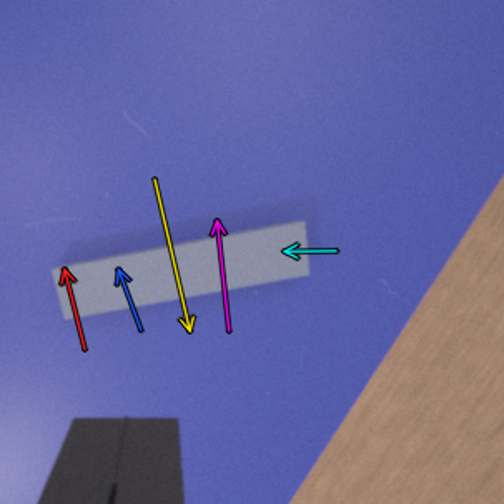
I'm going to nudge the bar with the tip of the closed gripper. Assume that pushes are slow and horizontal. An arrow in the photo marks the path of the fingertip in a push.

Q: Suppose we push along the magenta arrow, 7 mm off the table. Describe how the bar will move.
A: It slides, and turns counterclockwise by about 30° (seen from above).
